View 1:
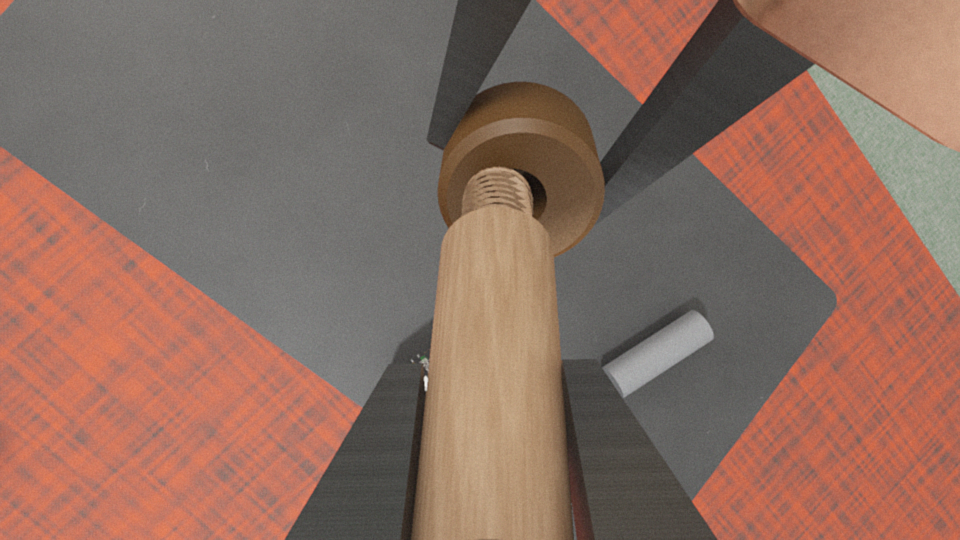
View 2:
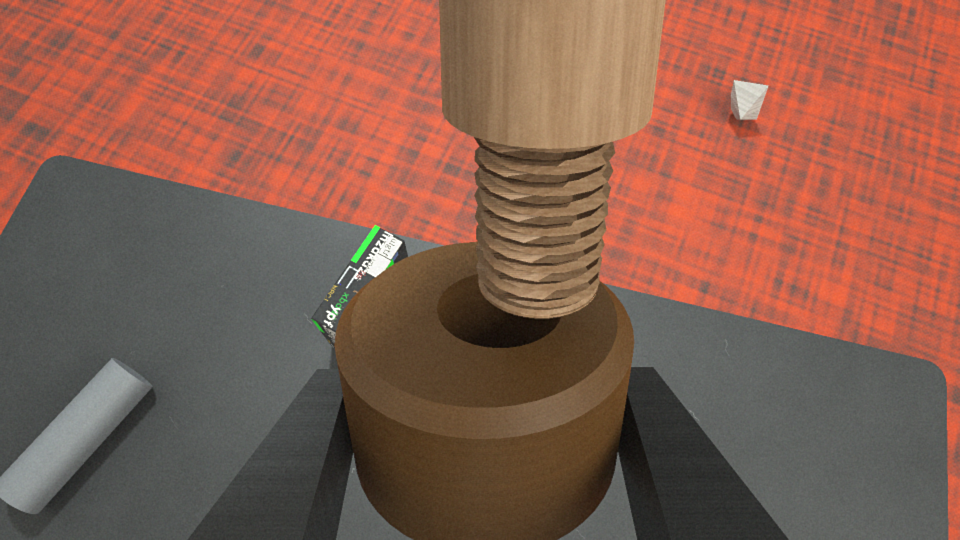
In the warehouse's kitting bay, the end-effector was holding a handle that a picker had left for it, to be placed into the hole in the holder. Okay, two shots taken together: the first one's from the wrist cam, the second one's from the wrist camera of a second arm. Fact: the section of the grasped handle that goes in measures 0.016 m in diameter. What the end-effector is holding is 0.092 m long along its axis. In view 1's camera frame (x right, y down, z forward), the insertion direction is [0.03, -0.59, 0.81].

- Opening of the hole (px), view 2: [499, 306]
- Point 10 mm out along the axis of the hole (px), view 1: [511, 222]

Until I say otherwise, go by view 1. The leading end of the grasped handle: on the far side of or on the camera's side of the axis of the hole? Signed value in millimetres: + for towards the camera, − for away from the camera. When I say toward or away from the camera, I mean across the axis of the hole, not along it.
4.2
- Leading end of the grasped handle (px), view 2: [537, 283]
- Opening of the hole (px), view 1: [511, 200]
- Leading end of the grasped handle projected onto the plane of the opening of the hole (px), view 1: [497, 184]

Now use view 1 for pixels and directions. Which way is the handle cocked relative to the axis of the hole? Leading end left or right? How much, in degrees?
0°
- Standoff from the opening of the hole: 5.3 mm
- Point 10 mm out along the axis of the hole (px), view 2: [499, 244]
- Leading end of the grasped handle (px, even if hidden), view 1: [497, 196]
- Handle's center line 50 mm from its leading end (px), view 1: [495, 344]
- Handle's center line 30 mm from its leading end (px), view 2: [548, 47]
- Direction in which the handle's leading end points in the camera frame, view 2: [0.01, 0.83, 0.56]

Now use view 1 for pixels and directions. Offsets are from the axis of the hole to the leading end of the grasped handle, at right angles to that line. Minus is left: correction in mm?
3.2 mm
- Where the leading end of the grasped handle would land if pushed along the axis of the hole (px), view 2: [536, 316]

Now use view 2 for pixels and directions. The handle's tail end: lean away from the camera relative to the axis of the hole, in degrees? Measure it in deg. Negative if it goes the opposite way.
0
